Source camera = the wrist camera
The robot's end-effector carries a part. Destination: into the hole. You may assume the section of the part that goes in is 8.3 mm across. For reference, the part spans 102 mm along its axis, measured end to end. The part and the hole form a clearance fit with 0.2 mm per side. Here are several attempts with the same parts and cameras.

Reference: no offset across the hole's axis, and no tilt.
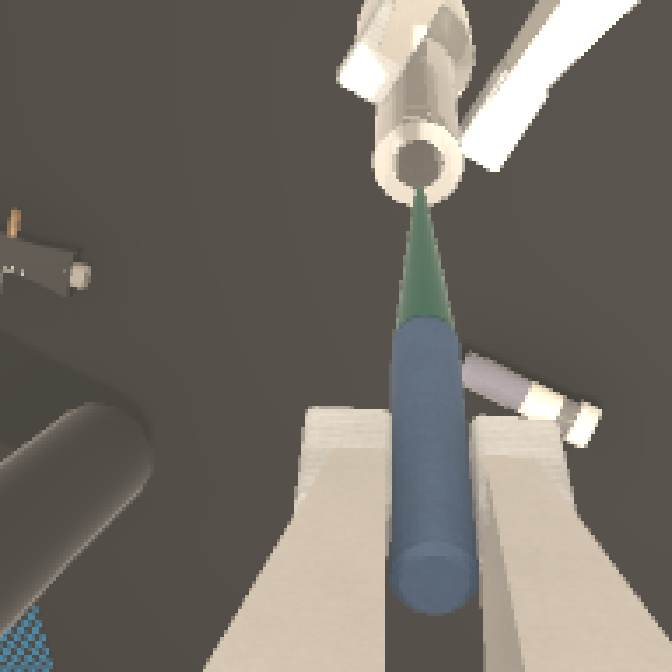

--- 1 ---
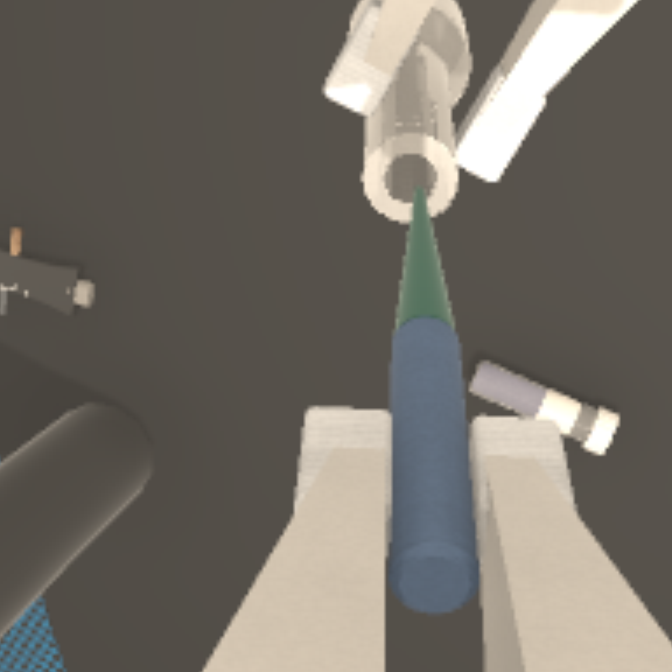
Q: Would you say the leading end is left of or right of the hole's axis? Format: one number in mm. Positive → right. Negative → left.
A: +1.4
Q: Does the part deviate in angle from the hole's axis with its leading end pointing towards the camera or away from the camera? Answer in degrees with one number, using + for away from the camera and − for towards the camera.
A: 0
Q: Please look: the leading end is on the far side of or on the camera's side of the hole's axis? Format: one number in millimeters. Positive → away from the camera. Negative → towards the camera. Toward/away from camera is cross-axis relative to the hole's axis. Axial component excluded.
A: +2.0
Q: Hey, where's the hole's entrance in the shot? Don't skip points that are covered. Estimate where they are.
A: [410, 178]
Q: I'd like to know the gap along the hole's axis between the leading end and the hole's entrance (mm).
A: 0.5 mm
